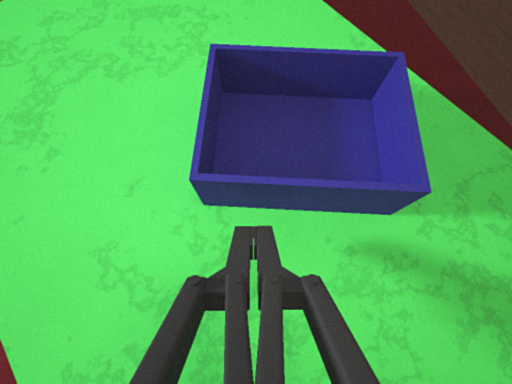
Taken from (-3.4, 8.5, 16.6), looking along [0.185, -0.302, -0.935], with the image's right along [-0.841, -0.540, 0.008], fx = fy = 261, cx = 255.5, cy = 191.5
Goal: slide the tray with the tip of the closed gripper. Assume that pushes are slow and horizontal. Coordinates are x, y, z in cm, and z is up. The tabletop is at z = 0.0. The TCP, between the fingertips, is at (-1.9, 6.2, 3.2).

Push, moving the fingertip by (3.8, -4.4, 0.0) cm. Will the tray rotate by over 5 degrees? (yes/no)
yes

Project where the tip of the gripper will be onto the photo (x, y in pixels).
(239, 137)

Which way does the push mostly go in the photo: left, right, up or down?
up

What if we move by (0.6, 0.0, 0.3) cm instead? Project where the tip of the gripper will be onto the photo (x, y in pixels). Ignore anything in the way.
(243, 225)
